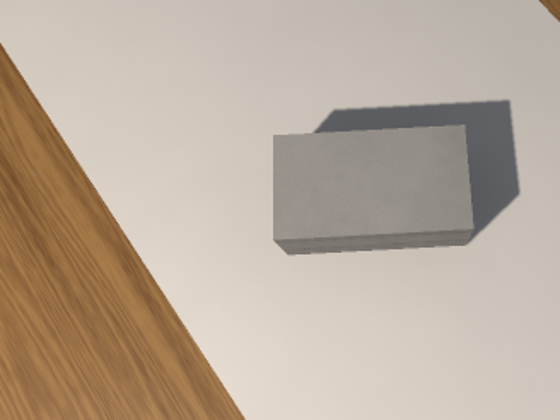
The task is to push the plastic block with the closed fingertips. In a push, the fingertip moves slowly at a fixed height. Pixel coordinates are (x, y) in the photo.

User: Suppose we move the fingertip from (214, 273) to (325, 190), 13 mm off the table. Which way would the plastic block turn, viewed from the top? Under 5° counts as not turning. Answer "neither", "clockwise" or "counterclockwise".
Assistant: clockwise
